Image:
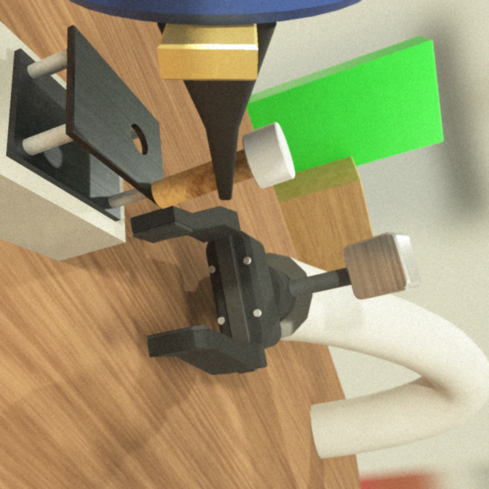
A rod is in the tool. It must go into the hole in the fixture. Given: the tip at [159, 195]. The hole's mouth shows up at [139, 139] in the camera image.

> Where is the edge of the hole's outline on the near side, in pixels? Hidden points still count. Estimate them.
[132, 140]
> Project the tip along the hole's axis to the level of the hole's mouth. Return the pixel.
[154, 196]
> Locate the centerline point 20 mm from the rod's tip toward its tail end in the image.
[208, 177]
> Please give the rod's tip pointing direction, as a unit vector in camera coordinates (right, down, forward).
[-0.92, 0.28, 0.27]
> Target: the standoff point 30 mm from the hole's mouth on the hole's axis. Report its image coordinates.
[215, 113]
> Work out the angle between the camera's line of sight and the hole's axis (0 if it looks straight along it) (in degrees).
67
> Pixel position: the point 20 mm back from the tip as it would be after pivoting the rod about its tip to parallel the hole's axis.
[209, 179]
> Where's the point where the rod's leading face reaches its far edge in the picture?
[164, 192]
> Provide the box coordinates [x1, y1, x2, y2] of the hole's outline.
[130, 123, 148, 154]
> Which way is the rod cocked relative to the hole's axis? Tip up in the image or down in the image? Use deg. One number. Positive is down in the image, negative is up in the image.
2
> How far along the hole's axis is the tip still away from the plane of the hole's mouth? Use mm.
1.8 mm
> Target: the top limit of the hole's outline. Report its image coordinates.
[133, 123]
